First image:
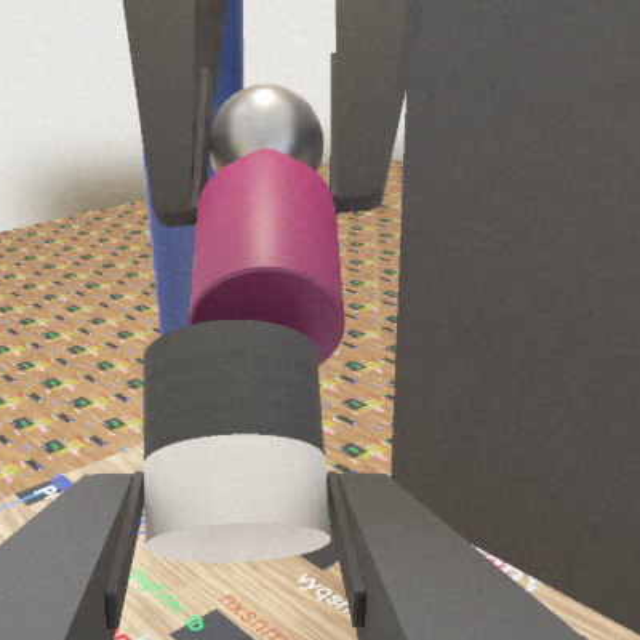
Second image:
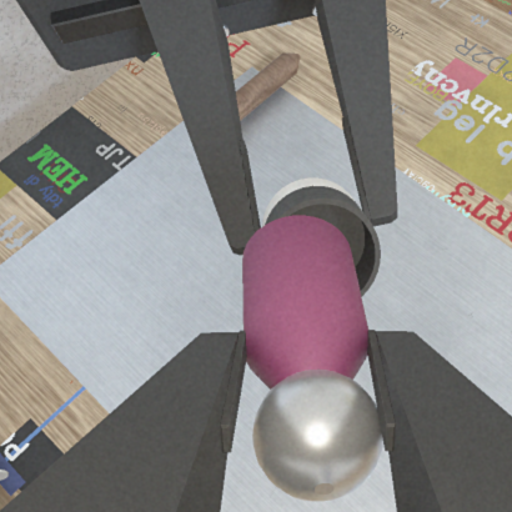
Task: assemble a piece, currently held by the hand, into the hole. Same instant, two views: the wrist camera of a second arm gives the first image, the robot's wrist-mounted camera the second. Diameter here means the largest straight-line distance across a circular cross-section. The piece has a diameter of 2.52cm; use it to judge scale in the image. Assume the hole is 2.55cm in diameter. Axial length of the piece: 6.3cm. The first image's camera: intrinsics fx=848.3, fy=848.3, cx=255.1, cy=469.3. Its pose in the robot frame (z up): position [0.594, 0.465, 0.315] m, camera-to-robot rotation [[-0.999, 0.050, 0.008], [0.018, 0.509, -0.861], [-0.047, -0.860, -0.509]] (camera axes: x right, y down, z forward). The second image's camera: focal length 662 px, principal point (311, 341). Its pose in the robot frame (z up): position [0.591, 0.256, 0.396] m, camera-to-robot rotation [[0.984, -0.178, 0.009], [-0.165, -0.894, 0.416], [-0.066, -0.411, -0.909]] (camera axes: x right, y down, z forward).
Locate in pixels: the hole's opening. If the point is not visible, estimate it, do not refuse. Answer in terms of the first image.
(230, 359)
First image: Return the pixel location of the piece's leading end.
(266, 330)
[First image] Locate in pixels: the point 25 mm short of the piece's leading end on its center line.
(266, 231)
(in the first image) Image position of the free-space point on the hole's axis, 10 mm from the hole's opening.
(228, 304)
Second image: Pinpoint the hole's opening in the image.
(322, 257)
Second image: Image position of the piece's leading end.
(297, 261)
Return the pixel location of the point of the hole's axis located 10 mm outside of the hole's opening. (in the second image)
(326, 269)
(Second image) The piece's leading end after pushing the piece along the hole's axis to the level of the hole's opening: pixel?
(296, 256)
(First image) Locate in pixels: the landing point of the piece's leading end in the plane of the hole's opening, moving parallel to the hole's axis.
(268, 354)
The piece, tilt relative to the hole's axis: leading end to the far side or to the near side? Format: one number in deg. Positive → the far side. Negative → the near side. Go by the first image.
-19.7
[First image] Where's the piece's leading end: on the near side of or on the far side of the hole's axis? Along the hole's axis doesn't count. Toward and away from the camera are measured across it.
Near side
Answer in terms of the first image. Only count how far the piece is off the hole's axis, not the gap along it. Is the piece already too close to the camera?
Yes
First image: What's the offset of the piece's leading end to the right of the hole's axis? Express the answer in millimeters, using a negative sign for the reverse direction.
6.1
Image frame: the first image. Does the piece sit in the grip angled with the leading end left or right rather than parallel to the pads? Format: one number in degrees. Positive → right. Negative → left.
4.4
